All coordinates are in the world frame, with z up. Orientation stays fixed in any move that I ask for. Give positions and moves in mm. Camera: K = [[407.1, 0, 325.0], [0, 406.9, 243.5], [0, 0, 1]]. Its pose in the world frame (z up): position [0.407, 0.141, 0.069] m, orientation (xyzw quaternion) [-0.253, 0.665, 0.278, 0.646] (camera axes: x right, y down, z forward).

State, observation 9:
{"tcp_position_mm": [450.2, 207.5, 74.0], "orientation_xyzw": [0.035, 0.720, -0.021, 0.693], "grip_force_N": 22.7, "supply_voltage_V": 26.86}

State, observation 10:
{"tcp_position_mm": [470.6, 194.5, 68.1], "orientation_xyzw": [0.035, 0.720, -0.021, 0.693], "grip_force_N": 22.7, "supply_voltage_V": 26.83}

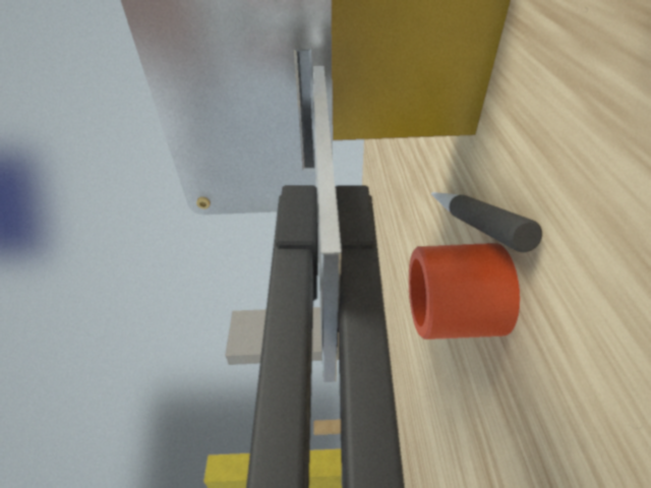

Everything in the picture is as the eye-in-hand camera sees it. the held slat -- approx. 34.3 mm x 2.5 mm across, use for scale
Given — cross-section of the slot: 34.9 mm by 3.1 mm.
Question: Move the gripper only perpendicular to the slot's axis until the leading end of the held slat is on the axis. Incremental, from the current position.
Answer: [0.0, -0.4, 3.4]
